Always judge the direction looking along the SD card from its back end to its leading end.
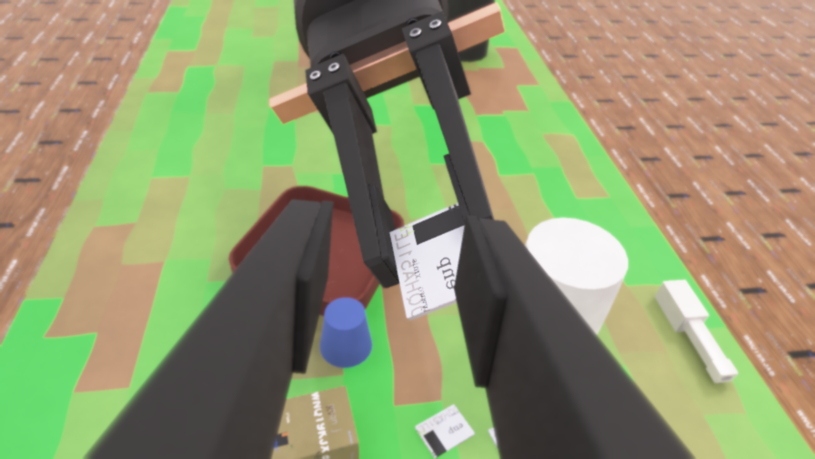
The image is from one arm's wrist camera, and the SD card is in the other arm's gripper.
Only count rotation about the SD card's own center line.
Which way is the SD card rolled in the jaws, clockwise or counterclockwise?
Clockwise

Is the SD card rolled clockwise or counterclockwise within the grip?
Clockwise
